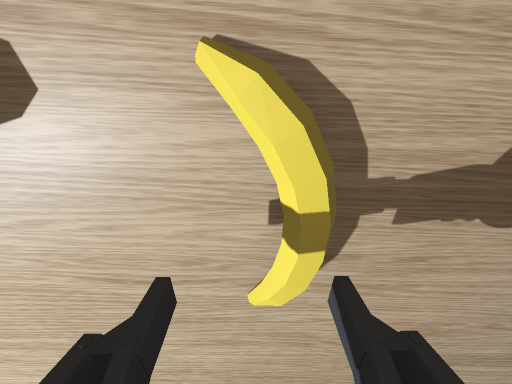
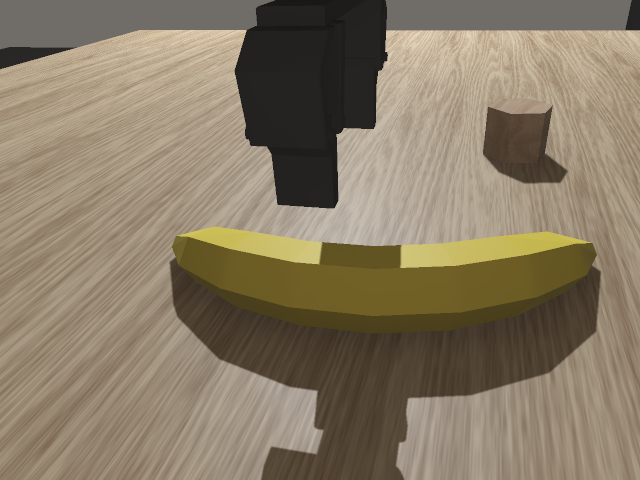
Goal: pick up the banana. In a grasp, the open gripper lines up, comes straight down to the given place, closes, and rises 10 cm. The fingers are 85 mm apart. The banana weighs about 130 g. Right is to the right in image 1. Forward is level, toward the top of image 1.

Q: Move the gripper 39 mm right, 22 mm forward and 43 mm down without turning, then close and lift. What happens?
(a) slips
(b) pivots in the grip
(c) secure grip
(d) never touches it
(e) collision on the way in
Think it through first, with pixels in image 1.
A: Open fingertips: (247, 211) and (371, 211)
Their height above the table: 13 mm
Way in: clear.
The fingers overlap it by 18 mm from their tips.
Width at the pads: 37 mm
Once gripped, the pads press on it about 5° from head-on.
Weight: about 130 g
Center of mass: (290, 213), 12 mm horizontally from the middle of where it's gripped
The pads can hold that.
Answer: c
